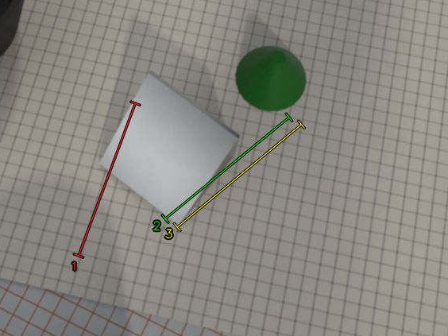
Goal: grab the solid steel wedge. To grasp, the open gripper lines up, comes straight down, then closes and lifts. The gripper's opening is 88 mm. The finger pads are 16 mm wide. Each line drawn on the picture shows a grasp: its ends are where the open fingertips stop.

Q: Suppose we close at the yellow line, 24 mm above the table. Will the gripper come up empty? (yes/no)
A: yes
